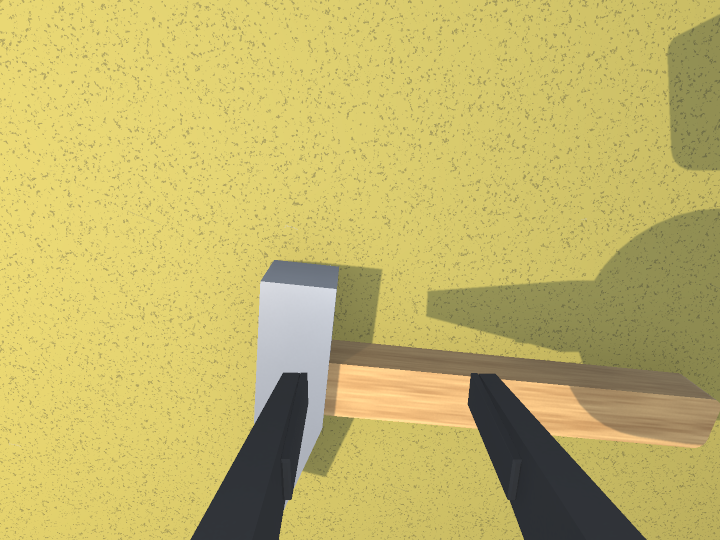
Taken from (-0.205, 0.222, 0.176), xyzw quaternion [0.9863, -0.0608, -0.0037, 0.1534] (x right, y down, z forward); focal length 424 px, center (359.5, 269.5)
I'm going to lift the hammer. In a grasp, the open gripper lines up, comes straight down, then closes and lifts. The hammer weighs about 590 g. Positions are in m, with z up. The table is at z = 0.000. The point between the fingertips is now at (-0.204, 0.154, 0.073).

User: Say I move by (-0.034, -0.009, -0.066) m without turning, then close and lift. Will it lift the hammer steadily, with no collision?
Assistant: Yes.

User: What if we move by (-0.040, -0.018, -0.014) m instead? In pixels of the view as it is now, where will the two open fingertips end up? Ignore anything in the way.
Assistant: (199, 423) and (338, 424)

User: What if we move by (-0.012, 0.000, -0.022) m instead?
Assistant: (278, 354) and (415, 355)

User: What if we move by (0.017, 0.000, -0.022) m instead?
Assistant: (366, 344) and (502, 344)

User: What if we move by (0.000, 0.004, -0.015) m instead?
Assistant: (311, 350) and (455, 350)
